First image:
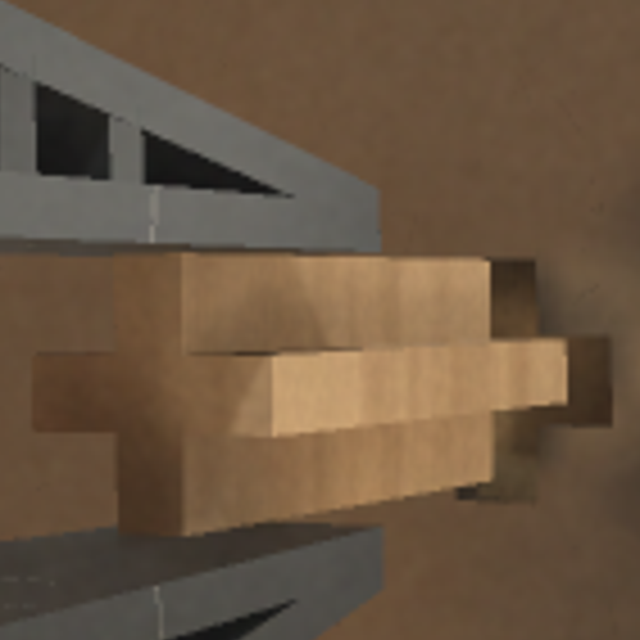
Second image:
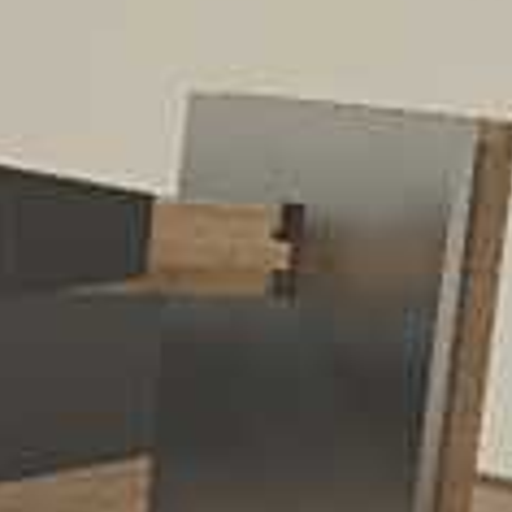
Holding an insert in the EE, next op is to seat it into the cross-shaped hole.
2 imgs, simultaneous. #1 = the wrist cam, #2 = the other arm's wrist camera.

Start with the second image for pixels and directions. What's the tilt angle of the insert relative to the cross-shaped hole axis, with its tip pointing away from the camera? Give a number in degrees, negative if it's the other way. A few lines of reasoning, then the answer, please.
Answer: If it were straight, the insert would be seen about 50° from end-on
It's seen about 51° from end-on
Its tail end leans 51 - 50 = 1° further from the camera, so its tip points nearer to the camera
Answer: -1

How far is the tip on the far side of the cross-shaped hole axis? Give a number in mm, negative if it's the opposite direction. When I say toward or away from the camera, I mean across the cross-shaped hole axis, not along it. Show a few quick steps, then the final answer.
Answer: The second image: tip at [261, 250], cross-shaped hole at [288, 251]
The first image: tip at [462, 370], cross-shaped hole at [495, 381]
Let g be the gap along the axis, d the offset away from the second image's camera, and s the offset downward in the second image
s ≈ 0.0 mm
In the second image it looks 4.6 mm out along the axis: 0.76 g + 0.65 d = 4.6
In the first image it looks -0.9 mm across the axis (down is positive): -1.0 d + 0.02 s = -0.9
Solving: g = 5.3 mm, d = 0.9 mm
Answer: 0.9

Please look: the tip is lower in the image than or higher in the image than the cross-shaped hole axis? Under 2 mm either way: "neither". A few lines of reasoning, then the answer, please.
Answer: Tip at [261, 250], cross-shaped hole at [288, 251]
Gap along the axis ≈ 5.3 mm
Pushed straight in, it lands at [284, 251]
Its miss has a component of 0.0 px toward the top of the picture
Scale that way ≈ 5.8 px/mm
Offset = 0.0 / 5.8 = 0.0 mm
Answer: neither

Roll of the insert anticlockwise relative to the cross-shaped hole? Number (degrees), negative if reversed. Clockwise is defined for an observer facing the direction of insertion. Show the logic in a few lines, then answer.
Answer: Across its tip, its midline runs from [256, 293] to [266, 206]
Matched to the cross-shaped hole, that would run from [256, 293] to [266, 206]
So it's rolled about 0°
Answer: 0

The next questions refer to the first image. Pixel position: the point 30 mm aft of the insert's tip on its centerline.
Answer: [242, 387]

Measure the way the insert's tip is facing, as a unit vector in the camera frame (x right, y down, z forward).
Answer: [0.51, -0.02, 0.86]

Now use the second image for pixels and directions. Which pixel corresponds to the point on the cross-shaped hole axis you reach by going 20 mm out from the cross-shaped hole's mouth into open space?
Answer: [195, 247]

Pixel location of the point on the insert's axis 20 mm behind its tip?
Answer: [166, 246]

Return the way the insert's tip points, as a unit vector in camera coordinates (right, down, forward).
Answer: [0.66, 0.02, 0.75]

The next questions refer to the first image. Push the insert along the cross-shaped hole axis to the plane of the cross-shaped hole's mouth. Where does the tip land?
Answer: [494, 368]
